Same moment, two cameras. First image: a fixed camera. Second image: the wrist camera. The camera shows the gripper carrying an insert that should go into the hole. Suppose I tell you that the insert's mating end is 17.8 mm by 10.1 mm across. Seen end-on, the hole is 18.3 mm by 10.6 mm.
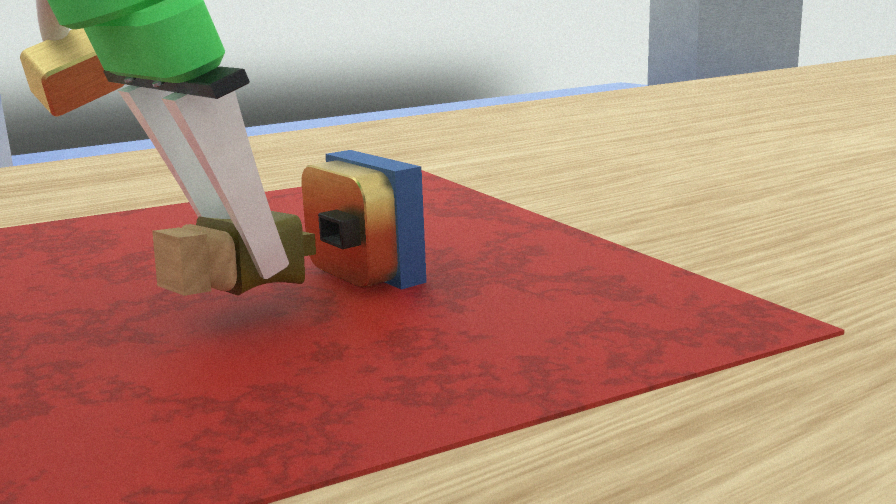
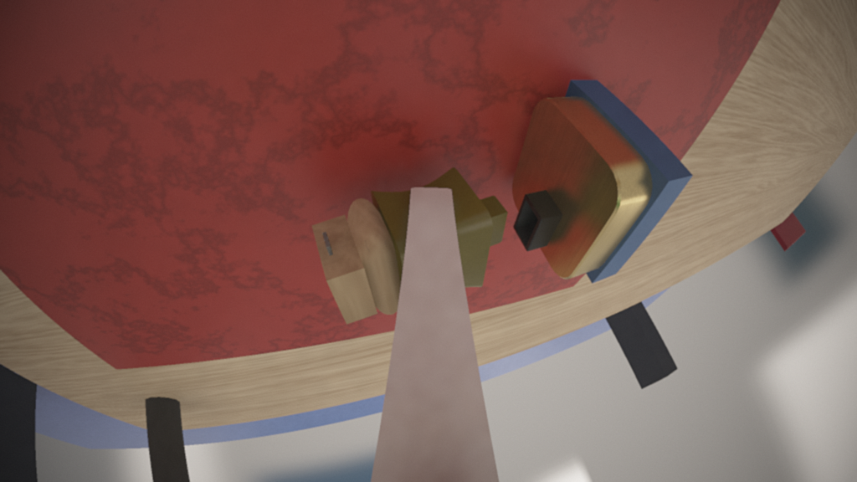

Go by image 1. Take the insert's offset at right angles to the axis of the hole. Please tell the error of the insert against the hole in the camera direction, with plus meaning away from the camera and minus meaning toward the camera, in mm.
+4 mm

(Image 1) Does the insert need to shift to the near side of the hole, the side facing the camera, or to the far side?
near

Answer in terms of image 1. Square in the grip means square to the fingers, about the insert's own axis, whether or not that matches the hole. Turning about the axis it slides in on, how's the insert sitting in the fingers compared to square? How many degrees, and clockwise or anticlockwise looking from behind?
4 degrees anticlockwise

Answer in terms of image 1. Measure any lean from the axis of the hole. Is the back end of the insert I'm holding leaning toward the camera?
Yes.

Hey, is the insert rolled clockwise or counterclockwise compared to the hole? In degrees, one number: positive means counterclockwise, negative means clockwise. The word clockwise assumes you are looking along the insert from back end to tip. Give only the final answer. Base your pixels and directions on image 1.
5

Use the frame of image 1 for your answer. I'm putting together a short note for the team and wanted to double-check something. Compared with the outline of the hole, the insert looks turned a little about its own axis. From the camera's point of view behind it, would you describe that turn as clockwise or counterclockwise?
Counterclockwise

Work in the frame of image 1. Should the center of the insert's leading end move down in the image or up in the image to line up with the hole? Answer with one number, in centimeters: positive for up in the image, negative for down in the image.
0.3

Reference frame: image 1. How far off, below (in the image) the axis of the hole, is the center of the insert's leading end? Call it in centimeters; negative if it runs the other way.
0.3

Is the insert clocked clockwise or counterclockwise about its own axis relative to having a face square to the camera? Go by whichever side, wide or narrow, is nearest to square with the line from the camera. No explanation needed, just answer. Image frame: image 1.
Clockwise
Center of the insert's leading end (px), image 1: (306, 241)
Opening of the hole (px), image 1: (330, 231)
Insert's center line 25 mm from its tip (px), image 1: (259, 248)
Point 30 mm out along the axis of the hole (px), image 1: (274, 243)
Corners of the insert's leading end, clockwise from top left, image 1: (296, 230), (314, 233), (316, 253), (298, 249)
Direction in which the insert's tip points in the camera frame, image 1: [0.77, -0.14, 0.62]
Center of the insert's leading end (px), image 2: (498, 219)
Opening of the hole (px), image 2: (526, 223)
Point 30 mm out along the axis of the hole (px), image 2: (459, 240)
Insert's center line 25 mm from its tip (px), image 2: (441, 238)
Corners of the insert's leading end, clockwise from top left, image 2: (495, 196), (507, 212), (501, 241), (490, 225)
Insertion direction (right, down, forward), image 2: [0.95, -0.23, 0.22]
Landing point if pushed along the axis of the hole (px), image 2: (523, 213)
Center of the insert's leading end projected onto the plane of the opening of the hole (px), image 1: (327, 237)
